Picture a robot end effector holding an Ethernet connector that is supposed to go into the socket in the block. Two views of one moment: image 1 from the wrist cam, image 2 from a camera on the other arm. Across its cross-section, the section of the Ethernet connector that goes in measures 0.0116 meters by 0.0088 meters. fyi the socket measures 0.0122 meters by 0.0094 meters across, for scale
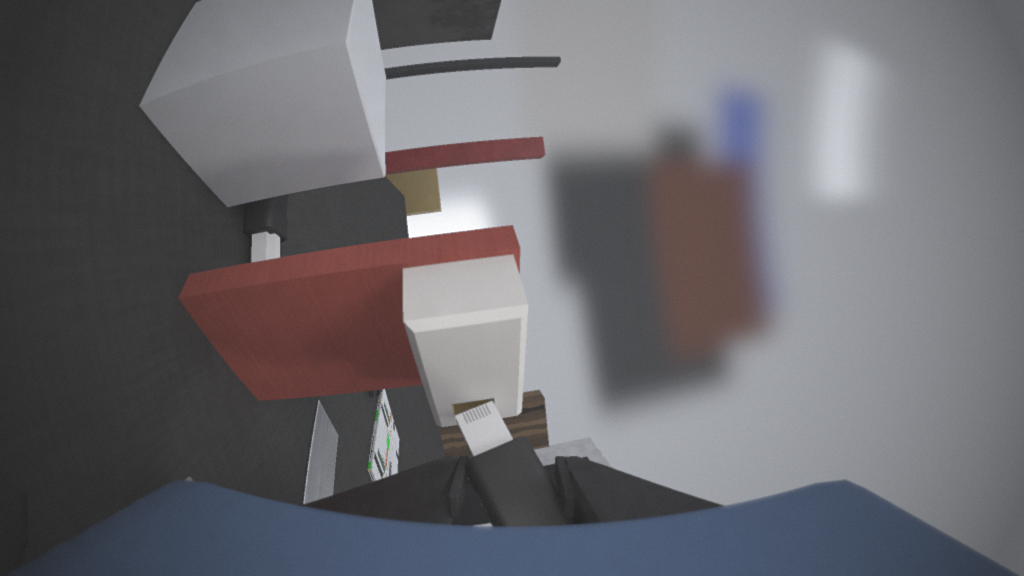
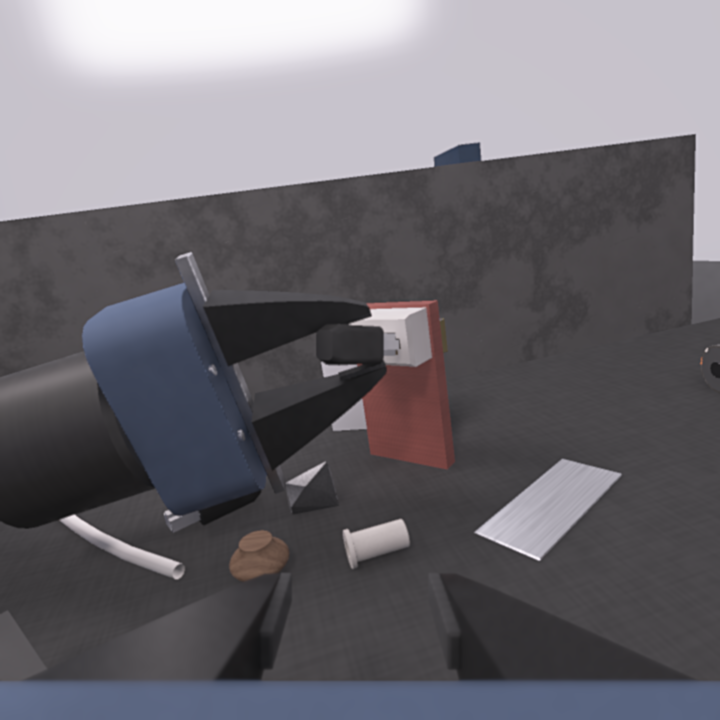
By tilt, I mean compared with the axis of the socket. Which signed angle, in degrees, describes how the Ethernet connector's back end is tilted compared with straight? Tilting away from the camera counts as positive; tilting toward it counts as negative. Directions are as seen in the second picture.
-5°

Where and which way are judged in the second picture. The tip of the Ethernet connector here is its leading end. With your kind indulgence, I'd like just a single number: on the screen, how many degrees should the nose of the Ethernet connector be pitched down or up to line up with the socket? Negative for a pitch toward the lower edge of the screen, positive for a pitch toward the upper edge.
+14°

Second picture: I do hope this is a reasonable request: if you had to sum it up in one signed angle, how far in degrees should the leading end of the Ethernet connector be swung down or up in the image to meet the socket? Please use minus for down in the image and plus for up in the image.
+14°

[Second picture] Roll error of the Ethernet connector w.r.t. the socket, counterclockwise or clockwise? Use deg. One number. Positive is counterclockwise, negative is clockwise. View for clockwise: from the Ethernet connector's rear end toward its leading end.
1

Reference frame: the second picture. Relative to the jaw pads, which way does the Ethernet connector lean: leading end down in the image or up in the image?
down
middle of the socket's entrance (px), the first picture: [473, 406]
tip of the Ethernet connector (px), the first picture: [474, 412]
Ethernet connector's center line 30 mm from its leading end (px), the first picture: [520, 502]
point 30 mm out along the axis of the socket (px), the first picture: [491, 505]
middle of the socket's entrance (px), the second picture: [391, 343]
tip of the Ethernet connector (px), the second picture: [390, 344]
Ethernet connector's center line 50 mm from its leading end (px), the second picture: [325, 345]
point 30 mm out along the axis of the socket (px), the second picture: [356, 359]
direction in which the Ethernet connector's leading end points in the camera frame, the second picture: [0.62, -0.03, 0.78]
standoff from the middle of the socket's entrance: 1.6 mm
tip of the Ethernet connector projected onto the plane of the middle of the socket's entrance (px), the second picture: [392, 343]
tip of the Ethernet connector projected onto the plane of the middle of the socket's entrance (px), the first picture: [473, 408]
